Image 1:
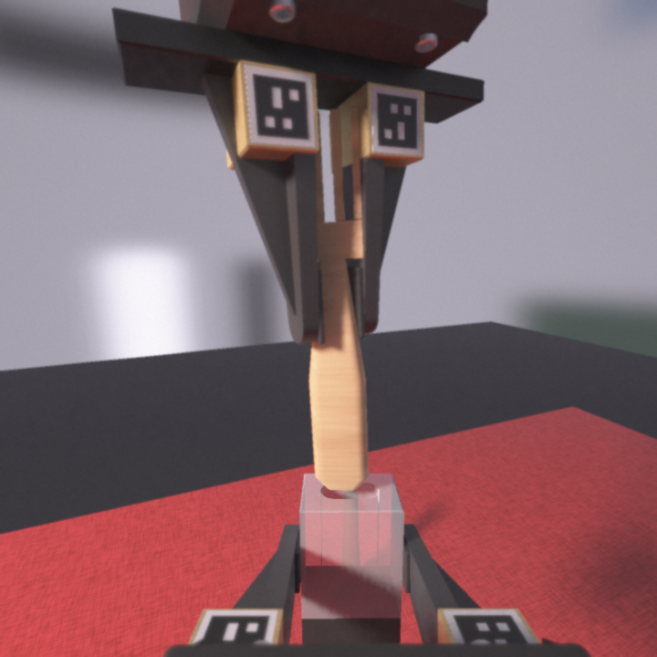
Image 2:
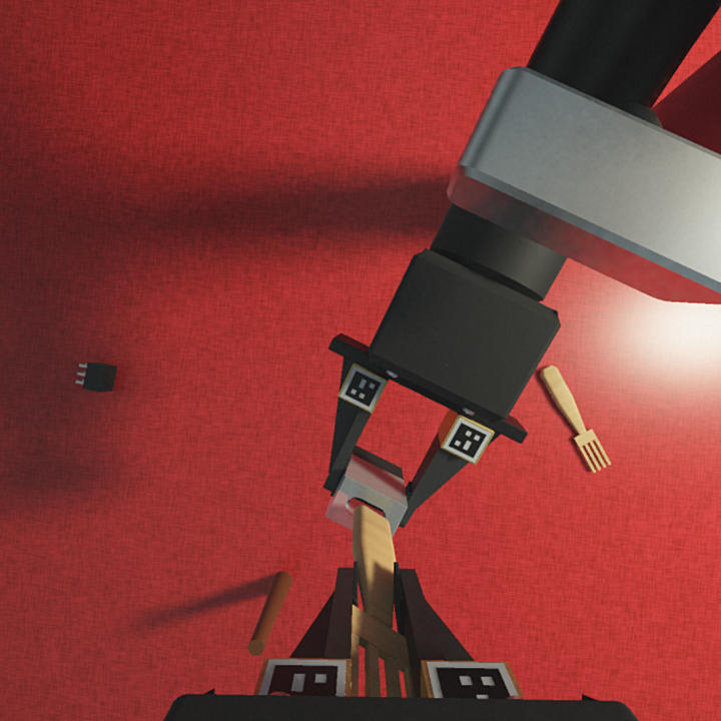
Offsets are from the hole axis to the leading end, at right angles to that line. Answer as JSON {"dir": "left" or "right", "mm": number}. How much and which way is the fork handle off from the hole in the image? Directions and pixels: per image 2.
{"dir": "right", "mm": 2.4}
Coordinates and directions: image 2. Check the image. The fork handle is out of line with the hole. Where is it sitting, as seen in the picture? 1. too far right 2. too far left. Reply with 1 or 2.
1
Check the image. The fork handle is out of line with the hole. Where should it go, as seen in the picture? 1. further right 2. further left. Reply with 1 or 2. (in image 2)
2
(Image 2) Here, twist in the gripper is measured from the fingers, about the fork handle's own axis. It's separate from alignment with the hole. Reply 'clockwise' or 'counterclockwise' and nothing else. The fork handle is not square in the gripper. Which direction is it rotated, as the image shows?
clockwise
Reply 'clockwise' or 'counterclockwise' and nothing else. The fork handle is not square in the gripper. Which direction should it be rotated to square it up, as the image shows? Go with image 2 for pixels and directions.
counterclockwise
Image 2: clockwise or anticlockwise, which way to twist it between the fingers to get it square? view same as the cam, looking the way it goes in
anticlockwise
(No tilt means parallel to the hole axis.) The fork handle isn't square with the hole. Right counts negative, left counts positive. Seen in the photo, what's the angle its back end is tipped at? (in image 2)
-3°
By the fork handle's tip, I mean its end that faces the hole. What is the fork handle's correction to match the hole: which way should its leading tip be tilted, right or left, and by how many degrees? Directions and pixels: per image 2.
Right, 3 degrees
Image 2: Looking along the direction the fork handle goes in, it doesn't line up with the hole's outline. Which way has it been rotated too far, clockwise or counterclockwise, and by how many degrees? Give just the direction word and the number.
clockwise 6
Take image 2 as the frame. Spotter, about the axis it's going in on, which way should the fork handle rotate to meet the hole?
Counterclockwise
